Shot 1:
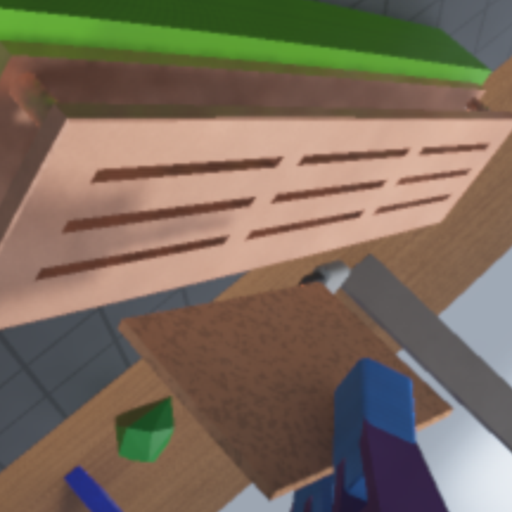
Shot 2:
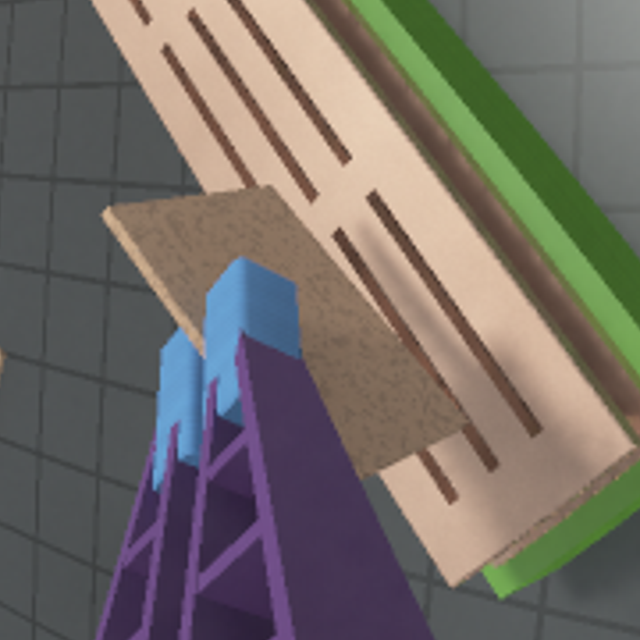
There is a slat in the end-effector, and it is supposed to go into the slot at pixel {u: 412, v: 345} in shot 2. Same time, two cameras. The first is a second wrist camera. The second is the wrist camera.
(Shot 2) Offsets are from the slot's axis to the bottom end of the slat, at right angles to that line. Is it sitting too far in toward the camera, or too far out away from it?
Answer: Too far in toward the camera
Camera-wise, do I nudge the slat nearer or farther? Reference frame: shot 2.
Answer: farther
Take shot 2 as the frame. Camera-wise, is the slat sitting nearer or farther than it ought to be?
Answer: nearer
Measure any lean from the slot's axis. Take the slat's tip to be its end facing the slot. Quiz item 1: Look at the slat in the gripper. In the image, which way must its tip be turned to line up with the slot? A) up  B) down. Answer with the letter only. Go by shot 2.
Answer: B
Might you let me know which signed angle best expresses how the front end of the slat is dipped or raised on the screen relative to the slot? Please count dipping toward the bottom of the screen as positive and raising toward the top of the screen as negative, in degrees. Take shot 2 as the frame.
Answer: -7°
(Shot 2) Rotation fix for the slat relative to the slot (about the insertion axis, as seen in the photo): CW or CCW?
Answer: CW
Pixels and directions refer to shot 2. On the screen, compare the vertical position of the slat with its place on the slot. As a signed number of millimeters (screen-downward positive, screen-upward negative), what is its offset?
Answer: -8.5 mm
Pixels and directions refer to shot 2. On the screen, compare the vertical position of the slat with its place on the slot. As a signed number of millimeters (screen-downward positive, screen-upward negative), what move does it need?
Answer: +8.5 mm
